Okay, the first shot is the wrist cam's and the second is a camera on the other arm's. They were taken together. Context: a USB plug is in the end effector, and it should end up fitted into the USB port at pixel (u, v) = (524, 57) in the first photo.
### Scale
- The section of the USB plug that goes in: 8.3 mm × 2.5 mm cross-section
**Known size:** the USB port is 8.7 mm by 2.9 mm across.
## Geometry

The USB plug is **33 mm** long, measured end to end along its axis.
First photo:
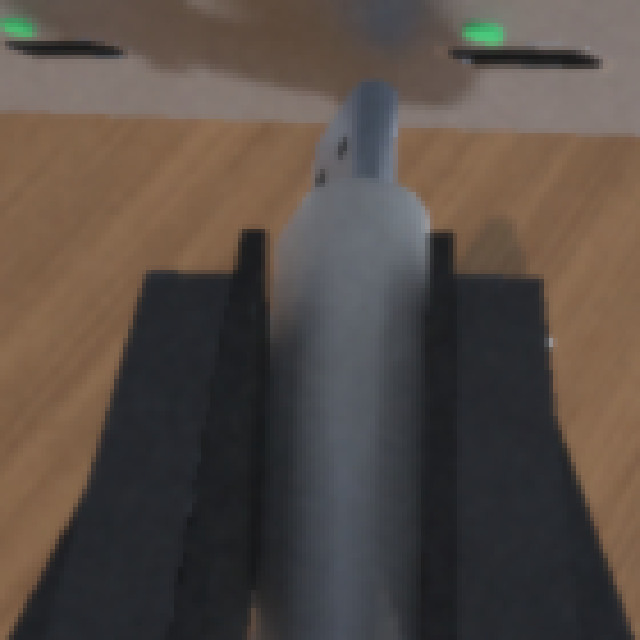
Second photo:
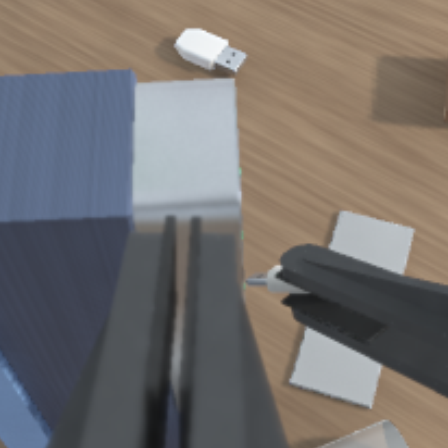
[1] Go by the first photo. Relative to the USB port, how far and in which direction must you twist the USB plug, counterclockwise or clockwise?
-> Twist it 40° clockwise.

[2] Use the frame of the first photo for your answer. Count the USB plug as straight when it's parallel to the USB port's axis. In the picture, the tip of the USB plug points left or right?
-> left

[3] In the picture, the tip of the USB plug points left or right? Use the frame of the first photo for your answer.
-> left

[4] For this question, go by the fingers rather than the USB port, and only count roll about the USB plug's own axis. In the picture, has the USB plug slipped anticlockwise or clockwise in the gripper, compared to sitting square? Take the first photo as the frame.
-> clockwise

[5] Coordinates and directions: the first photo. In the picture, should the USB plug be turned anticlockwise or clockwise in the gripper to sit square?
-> anticlockwise

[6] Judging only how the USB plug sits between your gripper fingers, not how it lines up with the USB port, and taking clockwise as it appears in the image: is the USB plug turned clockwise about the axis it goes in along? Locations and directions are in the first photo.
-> Yes

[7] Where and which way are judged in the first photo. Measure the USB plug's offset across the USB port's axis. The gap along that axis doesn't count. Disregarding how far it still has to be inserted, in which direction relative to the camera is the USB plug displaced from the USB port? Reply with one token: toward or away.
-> away

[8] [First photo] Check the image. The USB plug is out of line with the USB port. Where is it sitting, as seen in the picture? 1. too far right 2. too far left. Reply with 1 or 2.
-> 2

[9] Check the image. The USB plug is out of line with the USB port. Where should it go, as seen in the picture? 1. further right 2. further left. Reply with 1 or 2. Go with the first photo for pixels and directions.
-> 1

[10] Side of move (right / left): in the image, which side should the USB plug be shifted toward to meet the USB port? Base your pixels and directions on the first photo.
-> Right

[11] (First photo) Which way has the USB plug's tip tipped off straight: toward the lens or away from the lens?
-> Away from the lens, by 21°.

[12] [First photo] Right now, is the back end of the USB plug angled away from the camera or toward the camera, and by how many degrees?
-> Toward the camera, 21 degrees
